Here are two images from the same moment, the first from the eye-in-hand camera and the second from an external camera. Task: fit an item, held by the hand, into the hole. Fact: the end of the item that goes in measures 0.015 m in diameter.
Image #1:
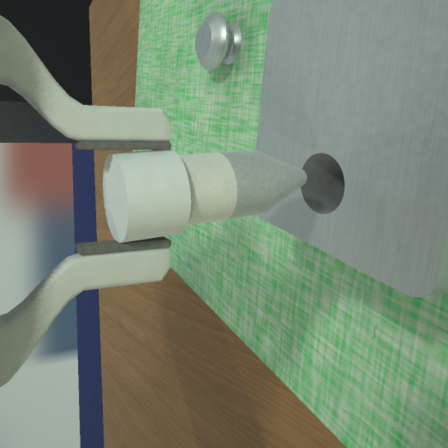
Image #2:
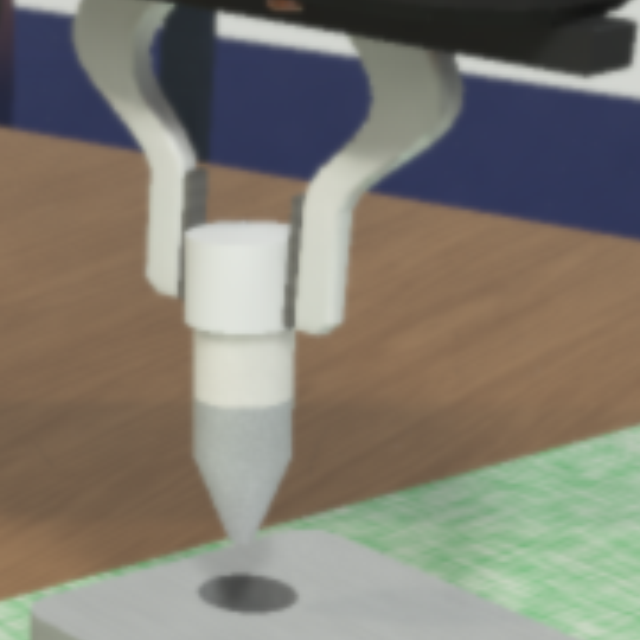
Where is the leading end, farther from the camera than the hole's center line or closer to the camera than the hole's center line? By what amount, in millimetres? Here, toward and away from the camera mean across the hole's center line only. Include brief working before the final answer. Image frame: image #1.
Image #1: leading end at [301, 177], hole at [320, 183]
Image #2: leading end at [241, 540], hole at [247, 593]
Let g be the gap along the axis, d the offset away from image #1's camera, and s the offset downward in image #1
s ≈ -1.8 mm
In image #1 it looks 4.3 mm out along the axis: 0.73 g + 0.68 d + 0.01 s = 4.3
In image #2 it looks 8.3 mm out along the axis: 0.93 g + 0.32 d + 0.2 s = 8.3
Solving: g = 11.3 mm, d = -5.8 mm
Final answer: closer, 5.8 mm
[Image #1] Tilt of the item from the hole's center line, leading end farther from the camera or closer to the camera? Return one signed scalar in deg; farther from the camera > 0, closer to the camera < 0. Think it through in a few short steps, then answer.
Leading end at [301, 177]
30 mm back along its center line: [190, 189]
If it were straight, that would be at [190, 180]
The difference has a component of 0.5 px farther from the camera
At about 2.04 px/mm, that's 0.5 / 2.04 = 0.2 mm
Its back end leans asin(0.2 / 30) = 0° that way
Final answer: 0
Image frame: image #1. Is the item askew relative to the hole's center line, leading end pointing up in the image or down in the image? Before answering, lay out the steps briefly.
Leading end at [301, 177]
30 mm back along its center line: [190, 189]
If it were straight, that would be at [190, 180]
The difference has a component of 9.3 px down in the image
At about 4.62 px/mm, that's 9.3 / 4.62 = 2.0 mm
Its back end leans asin(2.0 / 30) = 4° that way, so its leading end points up in the image
Final answer: up
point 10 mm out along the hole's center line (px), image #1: [290, 184]
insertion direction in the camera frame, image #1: [0.92, 0.00, 0.38]
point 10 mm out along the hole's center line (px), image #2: [252, 535]
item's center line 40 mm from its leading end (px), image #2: [245, 282]
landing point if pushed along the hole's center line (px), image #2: [236, 606]
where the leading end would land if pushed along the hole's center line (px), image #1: [337, 176]
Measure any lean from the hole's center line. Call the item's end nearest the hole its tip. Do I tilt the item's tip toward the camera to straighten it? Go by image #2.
No.
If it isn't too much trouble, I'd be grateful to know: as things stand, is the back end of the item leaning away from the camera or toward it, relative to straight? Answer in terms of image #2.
Away
